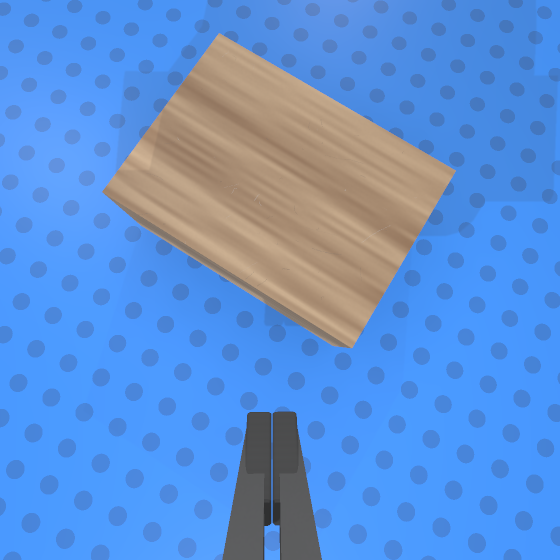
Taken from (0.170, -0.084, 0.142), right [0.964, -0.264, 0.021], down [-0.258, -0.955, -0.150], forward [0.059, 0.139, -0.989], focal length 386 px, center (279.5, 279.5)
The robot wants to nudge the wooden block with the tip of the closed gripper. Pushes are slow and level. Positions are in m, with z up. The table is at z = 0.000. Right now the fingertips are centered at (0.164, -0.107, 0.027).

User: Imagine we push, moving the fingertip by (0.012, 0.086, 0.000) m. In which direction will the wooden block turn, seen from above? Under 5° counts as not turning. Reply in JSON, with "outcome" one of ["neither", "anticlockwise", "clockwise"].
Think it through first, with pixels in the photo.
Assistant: The push goes from (271, 424) to (237, 140).
In the photo, it goes mostly up.
The center of mass is at (280, 201). Projected to the push's height, it's at (281, 190).
The push's line passes left of the center of mass.
Pushing up, left of the center of mass, turns it clockwise.
Answer: {"outcome": "clockwise"}

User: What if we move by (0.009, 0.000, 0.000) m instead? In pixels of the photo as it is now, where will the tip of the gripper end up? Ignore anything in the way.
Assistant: (301, 416)

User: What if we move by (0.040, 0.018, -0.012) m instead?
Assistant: (374, 328)
